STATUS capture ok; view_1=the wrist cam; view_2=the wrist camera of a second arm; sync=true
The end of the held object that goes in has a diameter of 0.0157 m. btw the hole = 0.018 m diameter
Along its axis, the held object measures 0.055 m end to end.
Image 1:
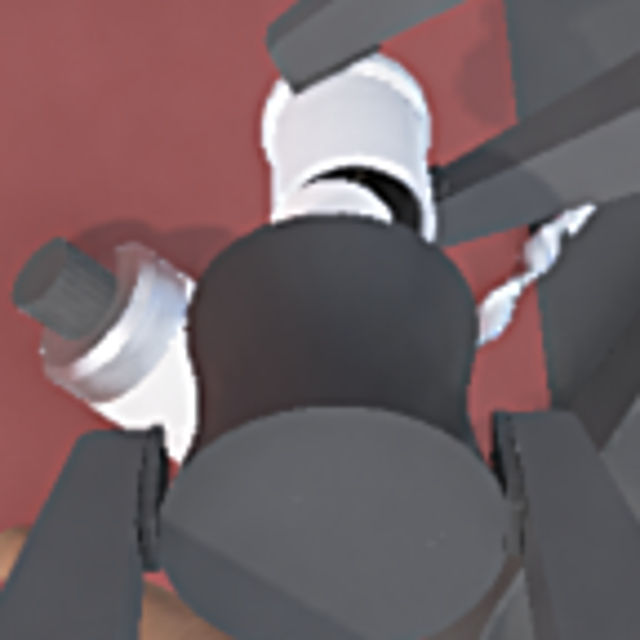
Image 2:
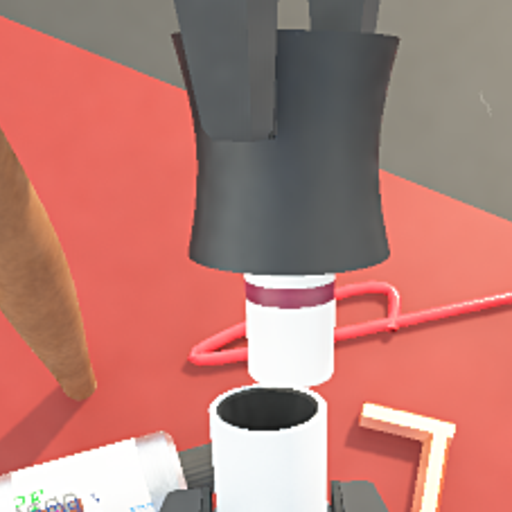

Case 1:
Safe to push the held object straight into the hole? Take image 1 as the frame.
Not yet. Shift the held object 3.1 mm right and 3.7 mm to the far side. Then slide it straight in.
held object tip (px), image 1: [331, 229]
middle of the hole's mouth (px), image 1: [354, 225]
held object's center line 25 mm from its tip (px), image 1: [332, 350]
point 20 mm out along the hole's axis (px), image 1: [361, 314]
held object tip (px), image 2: [291, 372]
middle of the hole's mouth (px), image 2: [268, 407]
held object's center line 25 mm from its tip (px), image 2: [289, 236]
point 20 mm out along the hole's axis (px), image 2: [263, 304]
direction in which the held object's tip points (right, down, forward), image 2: [-0.01, 0.90, 0.43]
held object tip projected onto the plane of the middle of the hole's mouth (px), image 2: [292, 403]
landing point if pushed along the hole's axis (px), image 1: [330, 203]

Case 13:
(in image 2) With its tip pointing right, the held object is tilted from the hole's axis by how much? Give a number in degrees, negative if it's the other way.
-1

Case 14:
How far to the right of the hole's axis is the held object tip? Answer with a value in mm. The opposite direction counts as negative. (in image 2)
4.6
